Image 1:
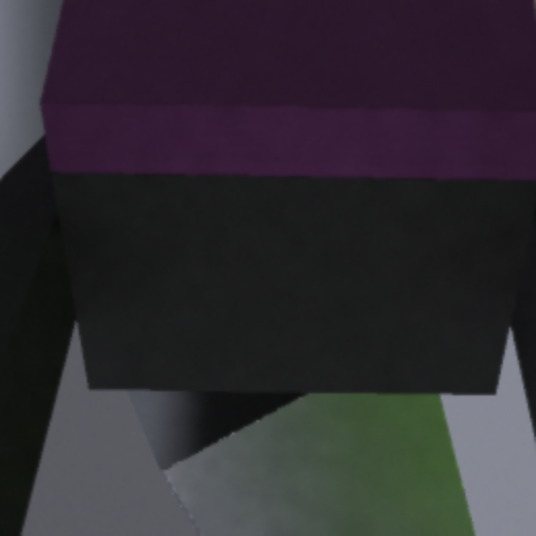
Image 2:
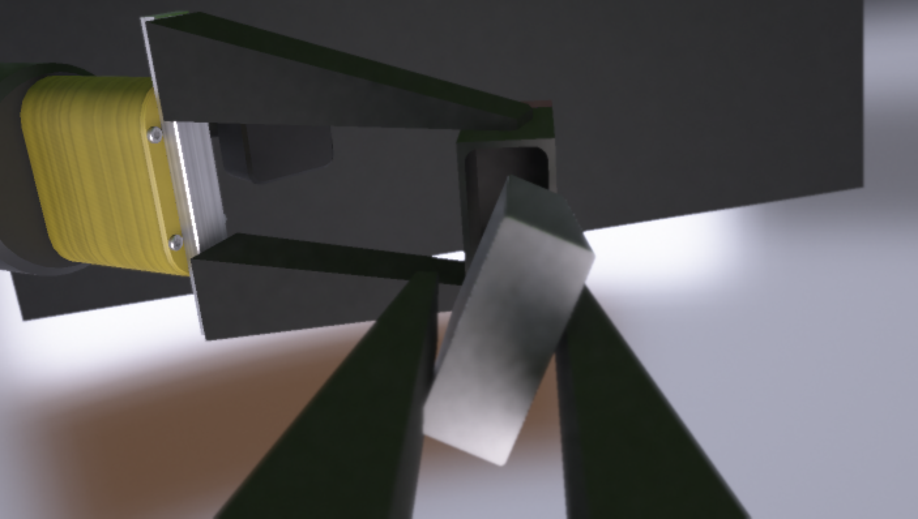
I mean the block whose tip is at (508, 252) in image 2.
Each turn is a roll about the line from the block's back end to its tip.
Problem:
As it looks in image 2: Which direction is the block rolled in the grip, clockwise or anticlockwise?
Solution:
Clockwise
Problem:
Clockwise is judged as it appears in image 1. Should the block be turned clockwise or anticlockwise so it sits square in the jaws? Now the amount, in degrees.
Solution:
21° clockwise
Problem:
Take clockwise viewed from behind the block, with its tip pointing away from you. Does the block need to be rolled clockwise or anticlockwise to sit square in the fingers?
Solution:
Anticlockwise
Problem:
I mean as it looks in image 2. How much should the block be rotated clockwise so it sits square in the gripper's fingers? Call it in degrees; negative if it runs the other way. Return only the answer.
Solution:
-21
